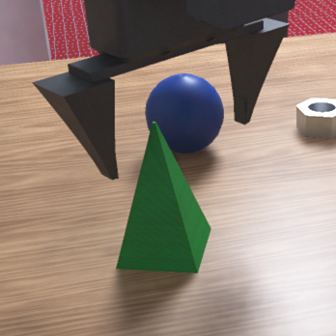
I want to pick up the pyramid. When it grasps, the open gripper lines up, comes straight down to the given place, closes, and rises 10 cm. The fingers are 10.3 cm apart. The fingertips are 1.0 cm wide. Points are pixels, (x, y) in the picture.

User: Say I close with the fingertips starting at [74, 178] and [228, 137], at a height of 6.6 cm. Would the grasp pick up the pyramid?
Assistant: Yes.
